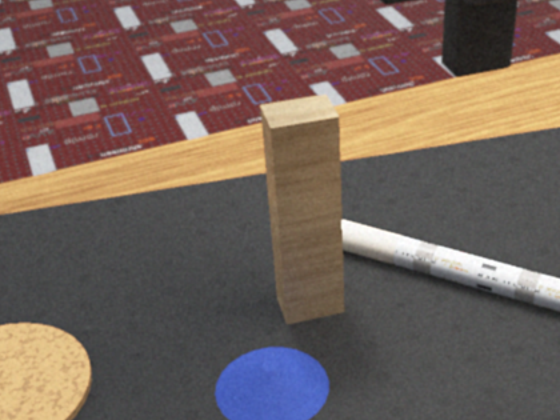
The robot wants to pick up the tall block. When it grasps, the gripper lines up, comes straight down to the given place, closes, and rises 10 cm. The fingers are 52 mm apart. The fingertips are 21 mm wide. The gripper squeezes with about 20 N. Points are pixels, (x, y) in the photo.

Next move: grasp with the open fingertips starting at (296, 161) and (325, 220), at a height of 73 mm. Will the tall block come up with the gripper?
Yes
